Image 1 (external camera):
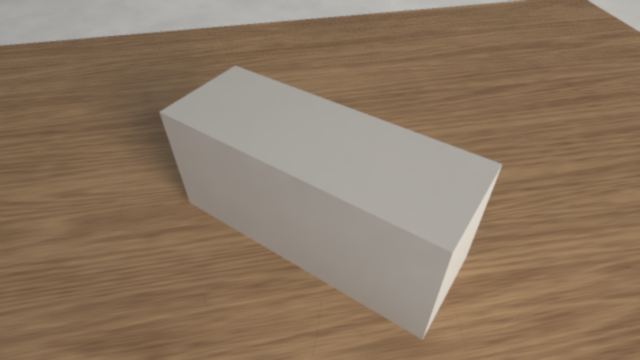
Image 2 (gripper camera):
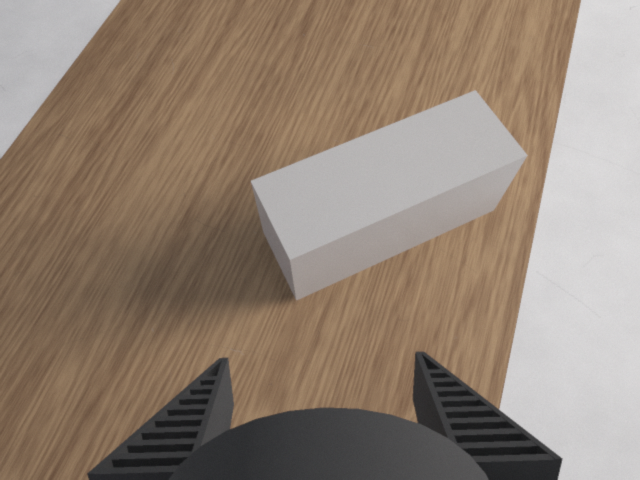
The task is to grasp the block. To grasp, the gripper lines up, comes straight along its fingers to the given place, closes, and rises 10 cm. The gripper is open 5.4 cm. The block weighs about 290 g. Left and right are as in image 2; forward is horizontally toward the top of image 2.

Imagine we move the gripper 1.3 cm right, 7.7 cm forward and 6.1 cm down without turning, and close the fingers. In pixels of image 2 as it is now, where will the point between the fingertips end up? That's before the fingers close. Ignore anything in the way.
[351, 235]

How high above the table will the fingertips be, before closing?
4.9 cm

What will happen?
A finger hits the block on the way in.

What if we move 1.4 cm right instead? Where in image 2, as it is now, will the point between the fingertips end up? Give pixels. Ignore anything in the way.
[369, 378]

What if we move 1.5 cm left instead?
[273, 378]
